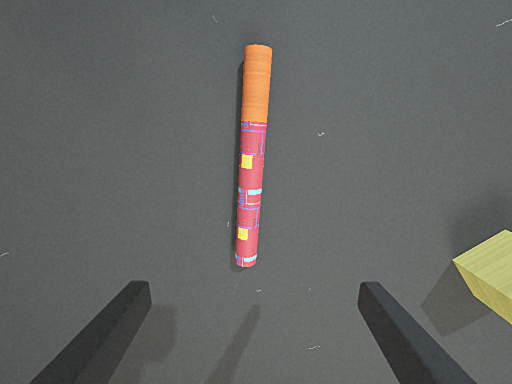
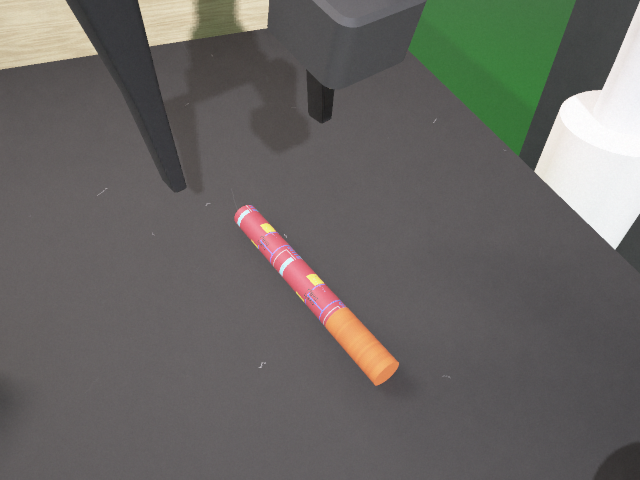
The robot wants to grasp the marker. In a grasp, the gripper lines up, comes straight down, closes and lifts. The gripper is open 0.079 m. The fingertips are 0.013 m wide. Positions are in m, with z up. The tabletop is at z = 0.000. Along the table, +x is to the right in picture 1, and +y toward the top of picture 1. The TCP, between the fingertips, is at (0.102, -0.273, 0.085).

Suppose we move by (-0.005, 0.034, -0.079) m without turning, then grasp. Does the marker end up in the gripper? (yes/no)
yes

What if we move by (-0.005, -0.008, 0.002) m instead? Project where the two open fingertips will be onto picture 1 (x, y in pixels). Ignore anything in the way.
(138, 315) and (346, 316)

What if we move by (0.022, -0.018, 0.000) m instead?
(210, 330) and (407, 331)

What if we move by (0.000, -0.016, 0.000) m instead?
(155, 326) and (353, 327)

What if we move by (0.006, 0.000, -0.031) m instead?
(190, 250) and (344, 251)
